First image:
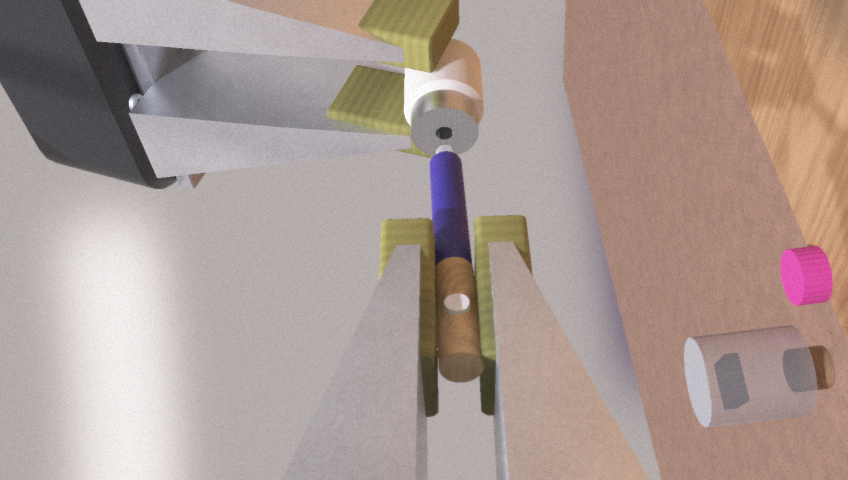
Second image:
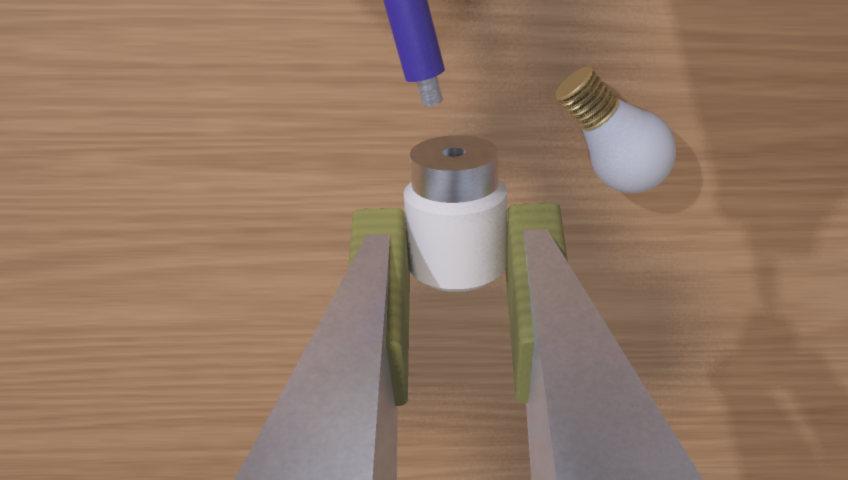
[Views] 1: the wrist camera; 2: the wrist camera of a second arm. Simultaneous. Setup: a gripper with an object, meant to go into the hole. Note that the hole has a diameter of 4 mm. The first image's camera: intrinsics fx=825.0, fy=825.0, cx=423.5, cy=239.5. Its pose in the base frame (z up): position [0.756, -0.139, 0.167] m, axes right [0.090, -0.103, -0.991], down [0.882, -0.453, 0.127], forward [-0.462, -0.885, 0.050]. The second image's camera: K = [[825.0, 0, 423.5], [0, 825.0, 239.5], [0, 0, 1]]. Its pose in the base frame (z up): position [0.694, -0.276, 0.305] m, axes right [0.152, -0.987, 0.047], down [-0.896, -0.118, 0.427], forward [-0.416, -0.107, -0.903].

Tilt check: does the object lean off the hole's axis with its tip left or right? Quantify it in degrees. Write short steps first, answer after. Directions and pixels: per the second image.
Tip at [432, 102]
10 mm back along its center line: [417, 45]
If it were straight, that would be at [430, 44]
The difference has a component of 12.8 px left
At about 6.1 px/mm, that's 12.8 / 6.1 = 2.1 mm
Its back end leans asin(2.1 / 10) = 12° that way, so its tip points right
=> Right, 12°

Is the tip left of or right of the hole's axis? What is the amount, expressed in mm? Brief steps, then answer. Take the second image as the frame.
Tip at [432, 102], hole at [454, 152]
Gap along the axis ≈ 9.3 mm
Pushed straight in, it lands at [434, 152]
Its miss has a component of 19.3 px left
Scale that way ≈ 5.72 px/mm
Offset = 19.3 / 5.72 = 3.4 mm
=> Left, 3.4 mm

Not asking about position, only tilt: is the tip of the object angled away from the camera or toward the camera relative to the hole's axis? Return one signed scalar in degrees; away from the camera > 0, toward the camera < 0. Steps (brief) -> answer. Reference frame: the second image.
If it were straight, the object would be seen about 70° from end-on
It's seen about 73° from end-on
Its back end leans 73 - 70 = 3° away from the camera, so its tip points toward the camera
=> -3

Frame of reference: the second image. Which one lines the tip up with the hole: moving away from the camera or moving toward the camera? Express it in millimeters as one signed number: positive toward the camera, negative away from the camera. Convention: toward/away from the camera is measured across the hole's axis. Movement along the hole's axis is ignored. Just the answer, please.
0.0
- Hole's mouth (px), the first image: [444, 133]
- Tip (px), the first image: [444, 151]
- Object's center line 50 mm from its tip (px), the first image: [457, 313]
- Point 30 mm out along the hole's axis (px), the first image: [447, 236]
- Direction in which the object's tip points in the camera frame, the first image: [-0.02, -0.63, 0.78]
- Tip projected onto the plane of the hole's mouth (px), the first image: [443, 122]
